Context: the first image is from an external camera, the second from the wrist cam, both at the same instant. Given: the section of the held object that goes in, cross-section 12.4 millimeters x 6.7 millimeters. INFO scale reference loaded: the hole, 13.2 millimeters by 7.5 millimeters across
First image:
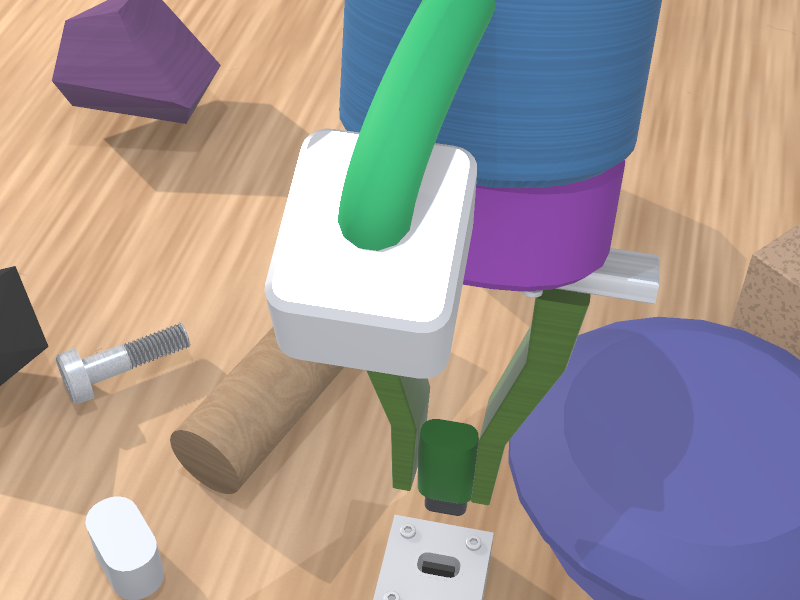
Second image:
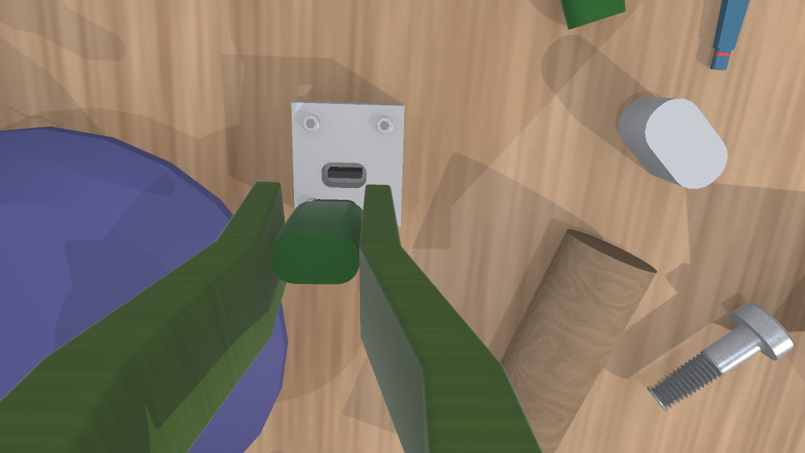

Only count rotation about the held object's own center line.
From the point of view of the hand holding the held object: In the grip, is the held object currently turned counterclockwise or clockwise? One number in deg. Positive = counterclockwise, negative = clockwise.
0.0
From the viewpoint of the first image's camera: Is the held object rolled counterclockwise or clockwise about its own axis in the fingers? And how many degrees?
0.0°
